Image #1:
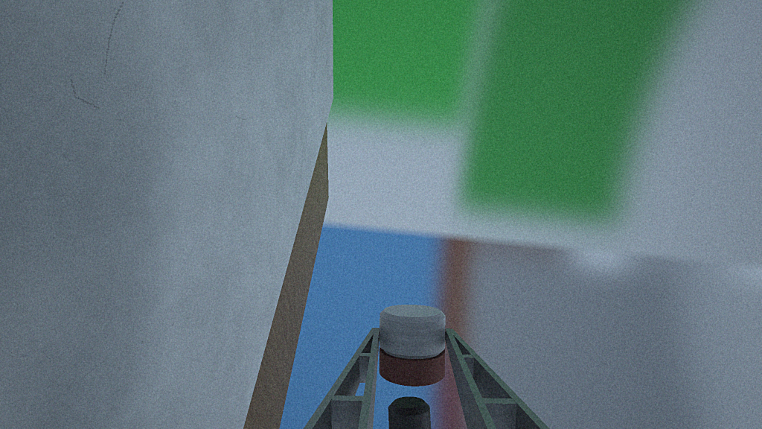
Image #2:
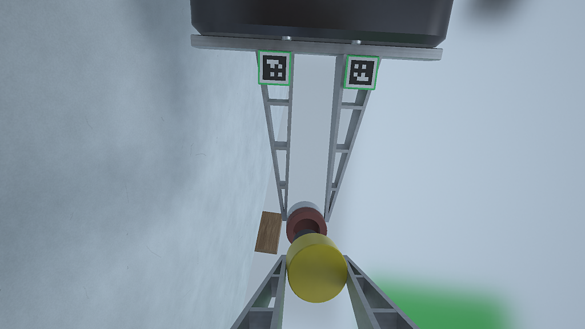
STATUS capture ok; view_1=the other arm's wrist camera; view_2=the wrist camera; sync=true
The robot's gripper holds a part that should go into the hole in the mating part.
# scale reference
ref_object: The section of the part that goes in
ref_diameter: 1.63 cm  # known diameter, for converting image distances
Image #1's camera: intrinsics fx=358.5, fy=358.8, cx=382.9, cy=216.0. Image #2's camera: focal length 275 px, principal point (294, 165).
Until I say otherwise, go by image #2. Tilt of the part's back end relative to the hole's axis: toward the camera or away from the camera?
toward
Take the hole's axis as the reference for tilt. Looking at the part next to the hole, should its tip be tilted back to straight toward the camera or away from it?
Its tip should be tilted back toward the camera.
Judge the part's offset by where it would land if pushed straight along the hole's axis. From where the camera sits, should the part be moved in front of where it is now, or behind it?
in front
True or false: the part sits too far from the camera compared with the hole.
True
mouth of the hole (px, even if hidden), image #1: (411, 372)
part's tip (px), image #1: (408, 402)
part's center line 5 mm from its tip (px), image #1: (409, 415)
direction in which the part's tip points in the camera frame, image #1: [-0.04, -0.99, 0.15]
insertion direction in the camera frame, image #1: [0.01, -1.00, 0.04]
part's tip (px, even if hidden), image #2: (306, 241)
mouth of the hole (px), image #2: (306, 231)
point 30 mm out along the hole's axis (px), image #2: (310, 254)
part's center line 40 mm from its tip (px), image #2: (317, 272)
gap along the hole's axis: 11.9 mm
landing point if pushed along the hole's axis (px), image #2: (305, 233)
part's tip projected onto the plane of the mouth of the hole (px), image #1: (408, 371)
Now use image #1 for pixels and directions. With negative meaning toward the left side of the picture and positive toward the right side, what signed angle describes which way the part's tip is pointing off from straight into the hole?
-3°
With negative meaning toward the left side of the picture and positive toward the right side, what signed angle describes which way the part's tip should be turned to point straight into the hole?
+3°
